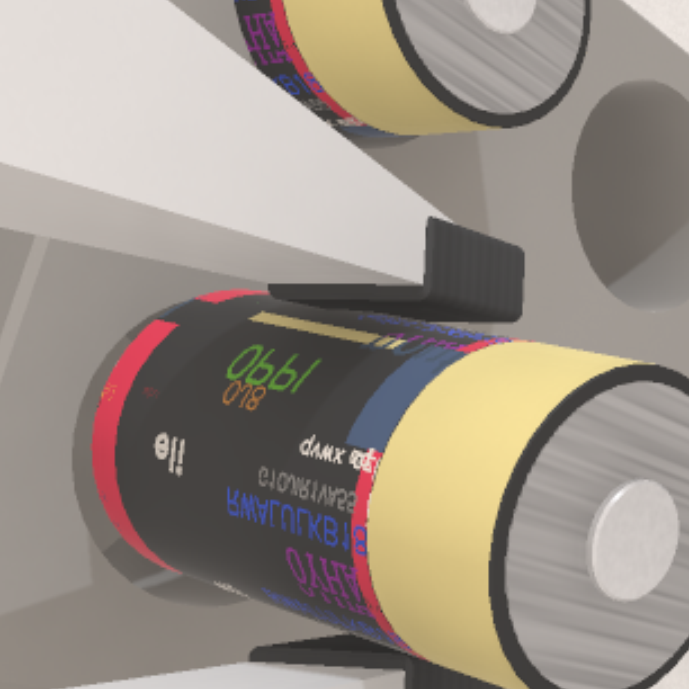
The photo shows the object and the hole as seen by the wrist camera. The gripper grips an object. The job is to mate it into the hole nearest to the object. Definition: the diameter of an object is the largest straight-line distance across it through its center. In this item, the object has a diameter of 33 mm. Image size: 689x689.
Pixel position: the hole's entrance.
(224, 451)
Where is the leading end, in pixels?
(233, 433)
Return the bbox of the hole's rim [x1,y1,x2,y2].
[72, 296, 352, 606]
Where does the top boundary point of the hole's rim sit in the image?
(238, 298)
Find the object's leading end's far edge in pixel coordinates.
(353, 443)
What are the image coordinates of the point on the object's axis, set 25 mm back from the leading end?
(376, 471)
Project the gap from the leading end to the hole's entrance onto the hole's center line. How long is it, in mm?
2.3 mm
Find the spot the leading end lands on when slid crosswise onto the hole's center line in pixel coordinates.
(237, 452)
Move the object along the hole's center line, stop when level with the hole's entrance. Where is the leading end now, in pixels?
(220, 432)
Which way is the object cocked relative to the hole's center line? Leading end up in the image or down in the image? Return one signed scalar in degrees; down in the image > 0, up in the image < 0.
-7
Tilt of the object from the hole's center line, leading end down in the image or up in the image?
up
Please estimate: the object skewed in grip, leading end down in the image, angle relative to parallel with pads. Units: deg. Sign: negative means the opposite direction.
-9
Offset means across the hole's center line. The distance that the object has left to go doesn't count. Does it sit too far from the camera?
No.
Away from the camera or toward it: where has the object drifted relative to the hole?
Toward it
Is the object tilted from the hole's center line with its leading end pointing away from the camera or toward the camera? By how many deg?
away, 1°
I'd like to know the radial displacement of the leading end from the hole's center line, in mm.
2.3 mm
